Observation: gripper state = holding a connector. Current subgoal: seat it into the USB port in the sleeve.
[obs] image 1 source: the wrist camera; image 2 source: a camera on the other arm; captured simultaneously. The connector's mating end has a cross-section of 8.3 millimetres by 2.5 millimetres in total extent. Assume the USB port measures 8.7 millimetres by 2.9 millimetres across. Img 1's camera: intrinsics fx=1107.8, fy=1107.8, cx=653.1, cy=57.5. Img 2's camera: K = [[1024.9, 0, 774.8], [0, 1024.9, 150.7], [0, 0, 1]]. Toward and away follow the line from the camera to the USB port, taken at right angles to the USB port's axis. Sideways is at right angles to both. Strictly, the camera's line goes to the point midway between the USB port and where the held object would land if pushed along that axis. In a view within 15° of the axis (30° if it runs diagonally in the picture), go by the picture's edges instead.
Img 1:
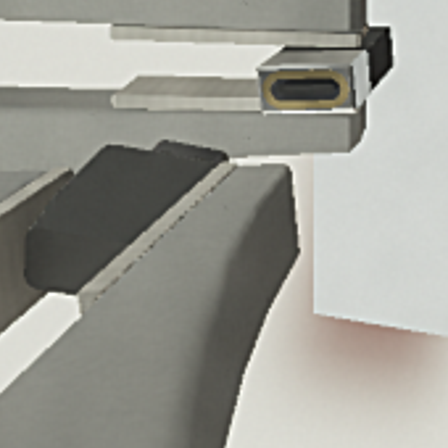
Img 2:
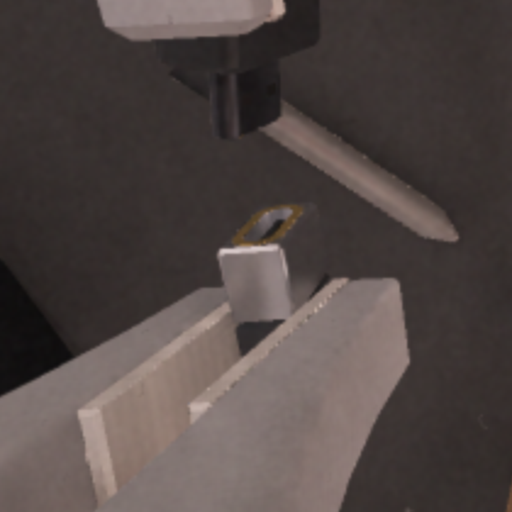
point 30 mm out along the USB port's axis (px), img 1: [218, 169]
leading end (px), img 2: [248, 127]
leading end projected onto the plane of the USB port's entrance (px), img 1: [234, 120]
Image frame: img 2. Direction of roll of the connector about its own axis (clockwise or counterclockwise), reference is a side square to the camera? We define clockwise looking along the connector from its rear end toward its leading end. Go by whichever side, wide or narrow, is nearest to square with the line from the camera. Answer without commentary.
clockwise
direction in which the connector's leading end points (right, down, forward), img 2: [-0.11, 0.94, 0.31]
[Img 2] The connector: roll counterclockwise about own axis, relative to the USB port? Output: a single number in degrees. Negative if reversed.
-14
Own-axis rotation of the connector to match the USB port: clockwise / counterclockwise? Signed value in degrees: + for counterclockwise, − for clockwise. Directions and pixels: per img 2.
14
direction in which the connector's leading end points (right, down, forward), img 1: [-0.02, -0.37, 0.93]
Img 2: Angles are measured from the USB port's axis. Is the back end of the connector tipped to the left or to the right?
right
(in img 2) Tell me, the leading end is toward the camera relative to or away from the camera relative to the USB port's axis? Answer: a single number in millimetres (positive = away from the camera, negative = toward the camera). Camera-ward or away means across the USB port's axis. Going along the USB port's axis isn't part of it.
-10
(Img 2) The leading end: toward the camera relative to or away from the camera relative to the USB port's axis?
toward
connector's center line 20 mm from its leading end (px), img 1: [118, 245]
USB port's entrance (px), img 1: [305, 89]
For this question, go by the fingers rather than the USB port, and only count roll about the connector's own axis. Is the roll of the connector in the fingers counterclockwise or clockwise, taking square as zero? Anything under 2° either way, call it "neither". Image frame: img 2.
clockwise
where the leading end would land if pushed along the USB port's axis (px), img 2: [276, 259]
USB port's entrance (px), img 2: [268, 224]
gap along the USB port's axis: 13 mm
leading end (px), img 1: [193, 153]
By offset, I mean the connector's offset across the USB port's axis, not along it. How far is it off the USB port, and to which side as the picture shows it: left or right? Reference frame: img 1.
9 mm to the left
